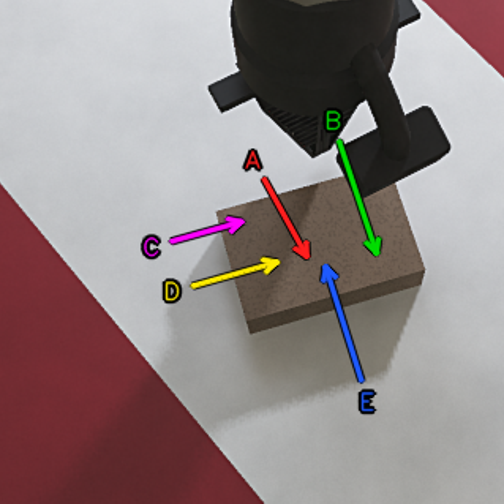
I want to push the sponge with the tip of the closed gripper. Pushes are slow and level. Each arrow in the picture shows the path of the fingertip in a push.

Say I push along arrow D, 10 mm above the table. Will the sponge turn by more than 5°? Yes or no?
No
